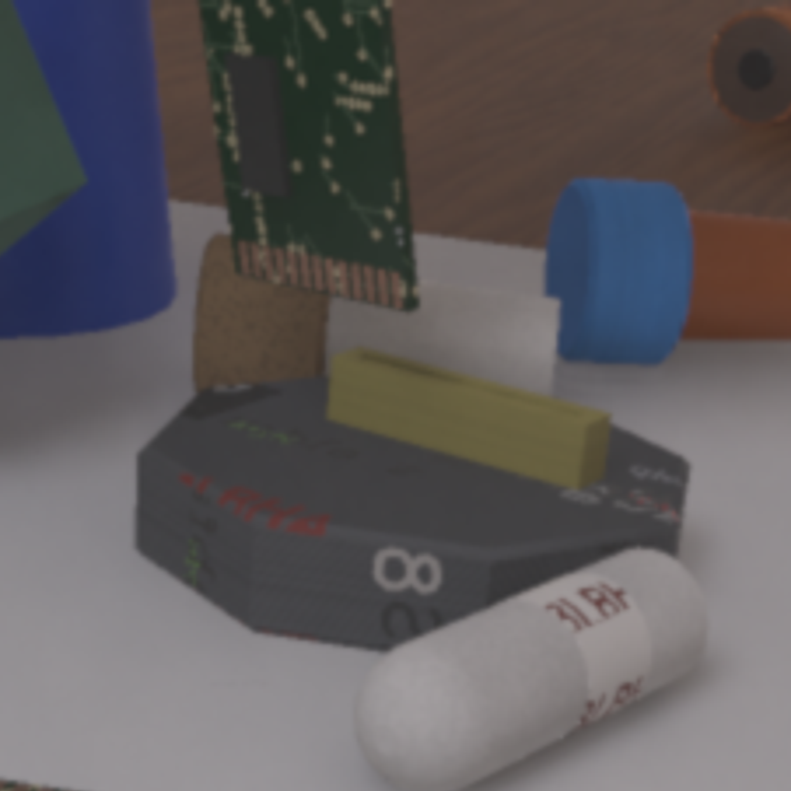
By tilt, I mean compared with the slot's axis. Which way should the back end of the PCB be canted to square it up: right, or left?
It should be canted right.

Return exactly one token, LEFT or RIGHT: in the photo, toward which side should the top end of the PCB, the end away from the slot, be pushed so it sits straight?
RIGHT

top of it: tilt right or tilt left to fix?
right

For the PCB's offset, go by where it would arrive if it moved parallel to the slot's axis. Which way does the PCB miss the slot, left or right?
left

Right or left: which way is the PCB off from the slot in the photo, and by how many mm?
Left, 16.0 mm

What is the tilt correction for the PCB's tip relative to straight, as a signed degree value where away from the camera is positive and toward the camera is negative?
-3°

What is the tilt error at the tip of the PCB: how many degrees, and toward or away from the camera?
3° away from the camera
